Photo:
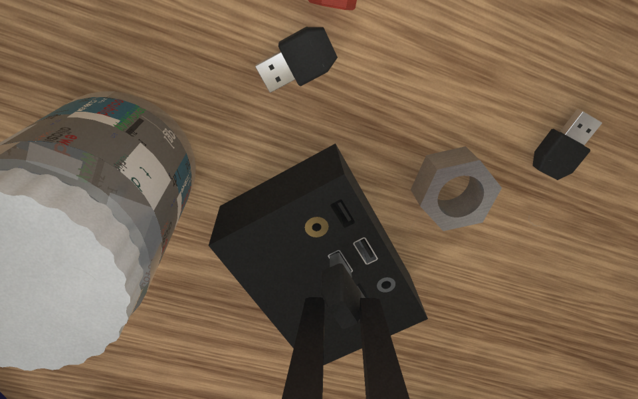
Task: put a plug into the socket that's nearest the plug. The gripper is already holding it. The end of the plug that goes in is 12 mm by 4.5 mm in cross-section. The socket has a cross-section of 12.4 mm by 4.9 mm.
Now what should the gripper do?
Tilt the plug's back end 5° to the right, pivoting on its tip. Then slide it straight in.
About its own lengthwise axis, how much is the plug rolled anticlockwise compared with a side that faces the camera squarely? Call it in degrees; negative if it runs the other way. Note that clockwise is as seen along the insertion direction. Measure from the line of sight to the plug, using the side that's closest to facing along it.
25
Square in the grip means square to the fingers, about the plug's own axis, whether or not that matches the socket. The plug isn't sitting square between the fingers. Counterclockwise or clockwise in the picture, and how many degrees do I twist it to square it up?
Clockwise, 28°
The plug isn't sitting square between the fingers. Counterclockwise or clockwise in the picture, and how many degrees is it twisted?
Counterclockwise, 28°
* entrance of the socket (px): (340, 263)
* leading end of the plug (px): (340, 264)
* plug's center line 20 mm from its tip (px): (341, 295)
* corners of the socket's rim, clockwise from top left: (328, 255), (338, 250), (352, 270), (342, 275)
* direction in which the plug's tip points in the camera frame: [0.02, -0.47, 0.88]
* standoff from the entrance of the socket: 0.8 mm
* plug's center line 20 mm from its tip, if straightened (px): (346, 295)
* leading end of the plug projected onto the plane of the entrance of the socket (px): (340, 263)
